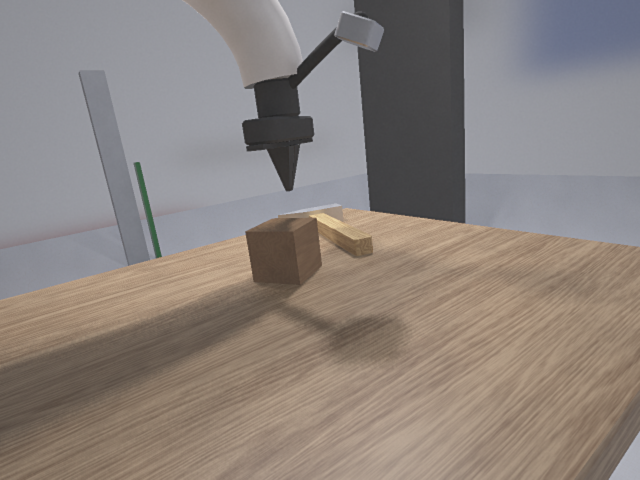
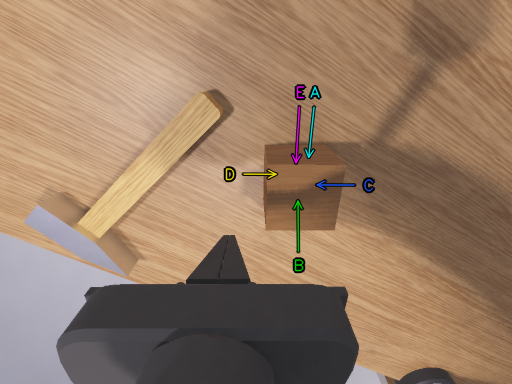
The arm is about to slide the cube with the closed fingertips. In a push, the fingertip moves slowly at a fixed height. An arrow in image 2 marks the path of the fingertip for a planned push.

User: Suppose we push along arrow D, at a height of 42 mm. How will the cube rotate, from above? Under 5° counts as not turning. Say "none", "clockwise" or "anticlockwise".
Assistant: clockwise
